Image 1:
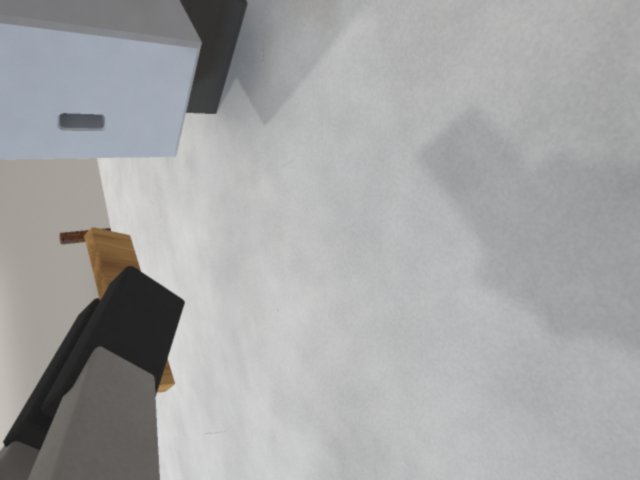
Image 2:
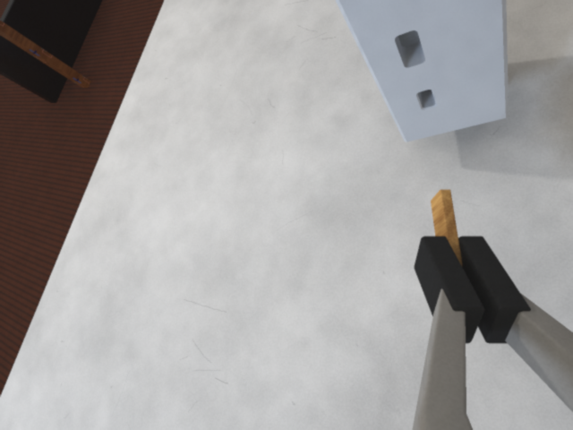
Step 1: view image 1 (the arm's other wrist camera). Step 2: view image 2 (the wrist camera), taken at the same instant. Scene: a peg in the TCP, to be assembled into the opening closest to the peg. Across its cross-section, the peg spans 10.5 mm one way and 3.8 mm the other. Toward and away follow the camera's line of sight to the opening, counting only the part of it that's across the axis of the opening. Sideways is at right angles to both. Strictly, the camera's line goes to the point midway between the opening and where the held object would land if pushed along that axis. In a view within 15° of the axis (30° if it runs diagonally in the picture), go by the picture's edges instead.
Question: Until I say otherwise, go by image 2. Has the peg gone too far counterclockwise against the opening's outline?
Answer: No

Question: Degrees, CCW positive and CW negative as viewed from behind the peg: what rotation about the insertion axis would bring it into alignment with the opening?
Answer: 28°

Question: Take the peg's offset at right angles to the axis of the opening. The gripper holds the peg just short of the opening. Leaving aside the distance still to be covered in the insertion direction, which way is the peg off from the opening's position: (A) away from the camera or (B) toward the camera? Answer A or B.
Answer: B

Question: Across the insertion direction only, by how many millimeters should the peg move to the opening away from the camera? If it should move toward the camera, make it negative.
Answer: +1.6 mm
